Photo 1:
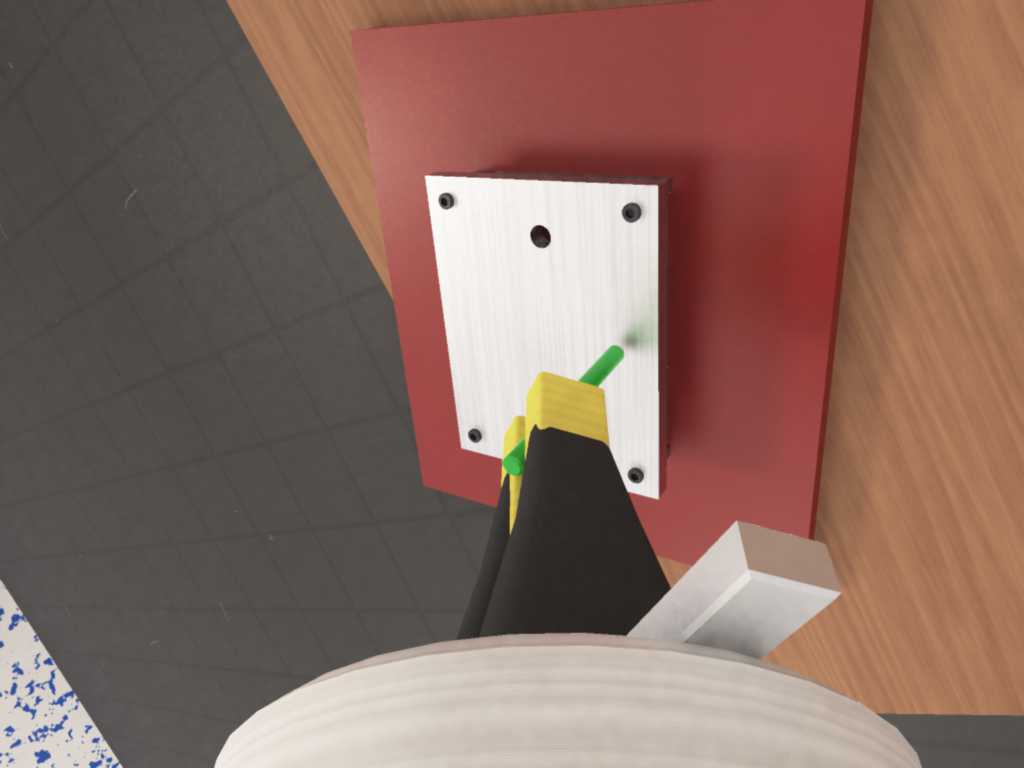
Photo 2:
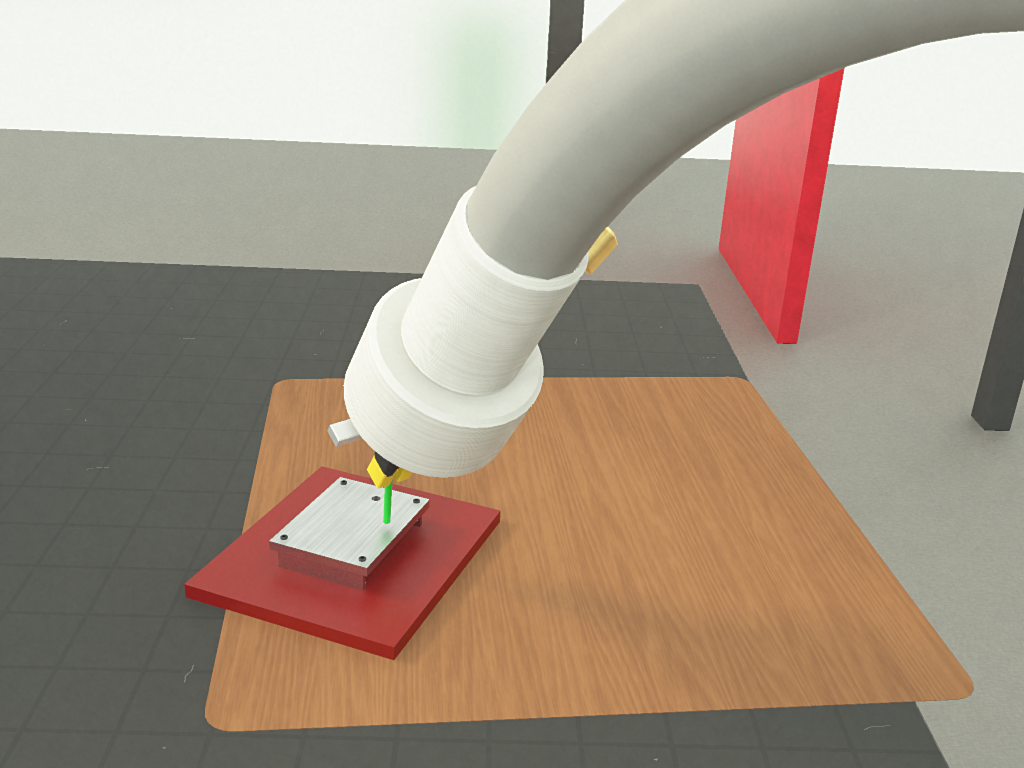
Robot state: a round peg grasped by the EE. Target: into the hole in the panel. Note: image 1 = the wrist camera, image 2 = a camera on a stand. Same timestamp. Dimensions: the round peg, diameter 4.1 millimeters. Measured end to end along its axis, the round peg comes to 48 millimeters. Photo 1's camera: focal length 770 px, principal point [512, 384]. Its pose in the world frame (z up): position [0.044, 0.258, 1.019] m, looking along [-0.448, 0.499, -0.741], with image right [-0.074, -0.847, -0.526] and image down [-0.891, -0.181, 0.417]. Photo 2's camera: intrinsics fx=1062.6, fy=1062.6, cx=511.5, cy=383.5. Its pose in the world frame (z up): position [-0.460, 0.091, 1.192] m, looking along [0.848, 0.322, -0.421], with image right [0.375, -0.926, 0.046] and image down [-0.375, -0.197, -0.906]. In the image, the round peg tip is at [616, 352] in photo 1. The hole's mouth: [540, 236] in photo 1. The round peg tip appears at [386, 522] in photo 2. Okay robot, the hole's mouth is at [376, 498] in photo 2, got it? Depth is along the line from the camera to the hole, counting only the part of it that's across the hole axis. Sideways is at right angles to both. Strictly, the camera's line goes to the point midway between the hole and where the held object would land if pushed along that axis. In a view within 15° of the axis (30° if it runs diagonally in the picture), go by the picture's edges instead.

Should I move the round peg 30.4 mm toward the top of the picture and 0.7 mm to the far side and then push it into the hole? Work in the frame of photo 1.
No. Tilt the round peg's tail end 3° toward the top of the picture, pivoting on its tip. Then make that move, and push it straight in.
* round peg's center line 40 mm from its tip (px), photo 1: [533, 443]
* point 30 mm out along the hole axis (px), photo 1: [462, 279]
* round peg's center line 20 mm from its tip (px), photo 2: [388, 491]
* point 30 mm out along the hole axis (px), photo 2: [375, 451]
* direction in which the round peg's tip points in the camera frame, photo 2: [-0.09, 0.89, 0.45]
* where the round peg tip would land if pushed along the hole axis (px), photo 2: [386, 527]
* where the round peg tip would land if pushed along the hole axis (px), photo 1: [622, 347]
